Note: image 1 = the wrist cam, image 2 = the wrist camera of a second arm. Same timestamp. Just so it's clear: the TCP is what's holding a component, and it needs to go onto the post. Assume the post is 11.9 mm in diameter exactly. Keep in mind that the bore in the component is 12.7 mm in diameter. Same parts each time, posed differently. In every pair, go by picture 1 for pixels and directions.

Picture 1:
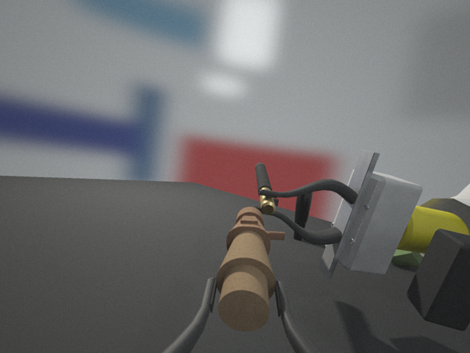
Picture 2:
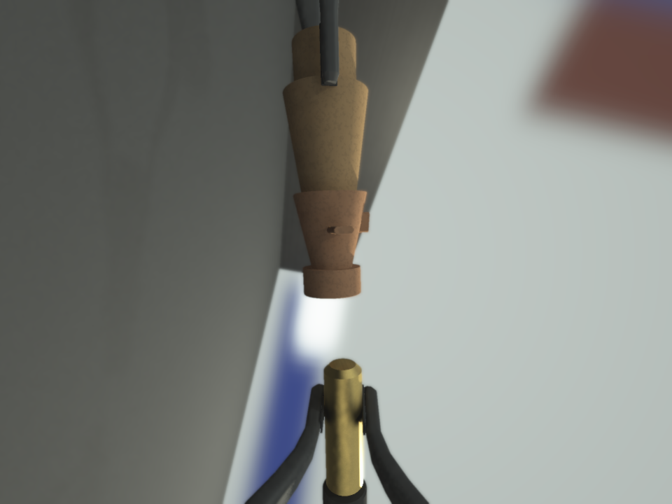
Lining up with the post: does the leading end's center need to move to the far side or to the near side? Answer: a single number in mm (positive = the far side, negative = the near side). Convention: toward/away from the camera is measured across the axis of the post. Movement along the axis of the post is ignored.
+1.9
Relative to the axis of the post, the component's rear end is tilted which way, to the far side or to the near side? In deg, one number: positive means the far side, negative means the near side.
0
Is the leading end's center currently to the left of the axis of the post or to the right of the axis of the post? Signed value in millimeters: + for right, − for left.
-15.1
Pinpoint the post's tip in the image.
(268, 209)

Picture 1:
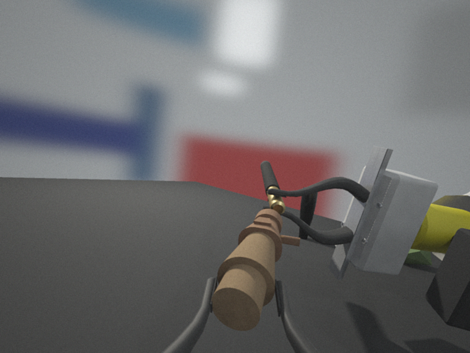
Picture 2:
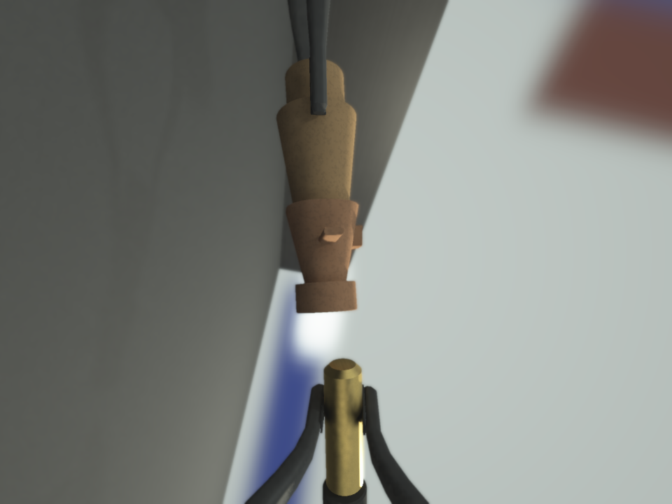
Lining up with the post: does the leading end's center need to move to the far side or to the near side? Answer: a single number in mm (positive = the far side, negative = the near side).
-1.1
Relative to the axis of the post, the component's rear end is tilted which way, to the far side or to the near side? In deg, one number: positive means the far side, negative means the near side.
-4
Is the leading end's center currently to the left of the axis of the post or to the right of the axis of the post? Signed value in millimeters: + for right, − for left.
-8.8
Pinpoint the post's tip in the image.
(278, 209)

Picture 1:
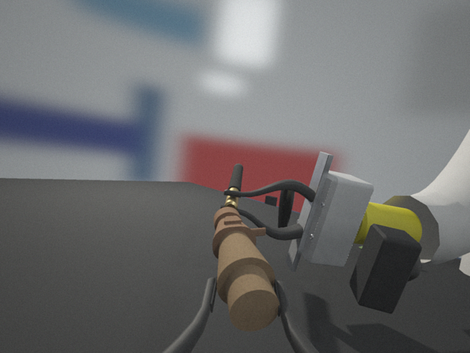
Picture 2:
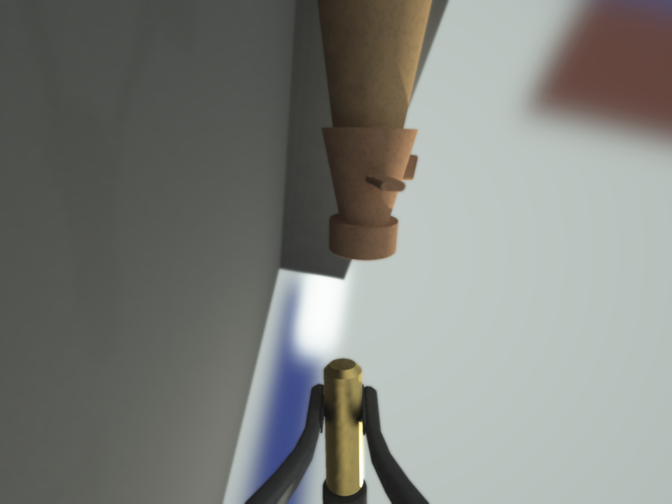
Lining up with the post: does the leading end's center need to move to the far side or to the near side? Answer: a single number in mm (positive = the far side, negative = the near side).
+6.4
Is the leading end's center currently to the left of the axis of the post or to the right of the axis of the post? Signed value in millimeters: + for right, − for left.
-1.4
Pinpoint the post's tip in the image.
(230, 208)
